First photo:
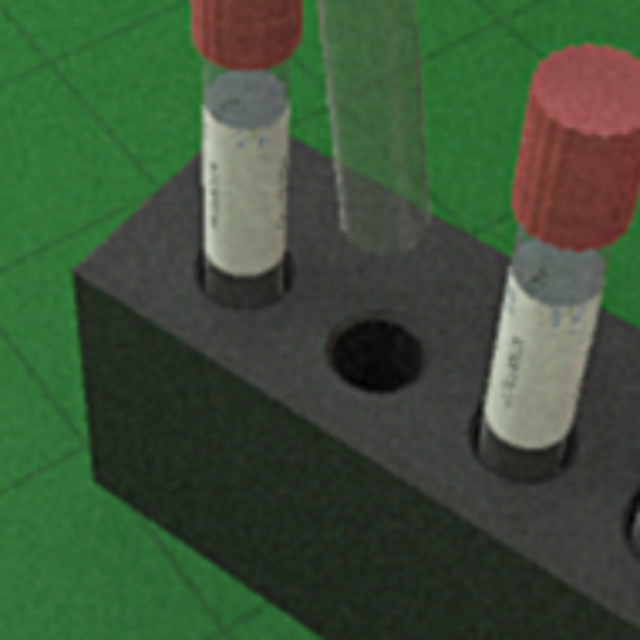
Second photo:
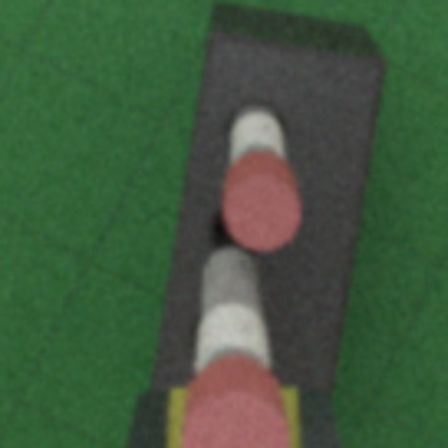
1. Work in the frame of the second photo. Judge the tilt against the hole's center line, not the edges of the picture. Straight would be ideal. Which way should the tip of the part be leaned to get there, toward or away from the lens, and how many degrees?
Toward the lens, 8°
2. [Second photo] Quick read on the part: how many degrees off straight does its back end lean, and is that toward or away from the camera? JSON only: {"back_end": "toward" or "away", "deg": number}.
{"back_end": "toward", "deg": 8}
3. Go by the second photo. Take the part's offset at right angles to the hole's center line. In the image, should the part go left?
No
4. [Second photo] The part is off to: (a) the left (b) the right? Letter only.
a
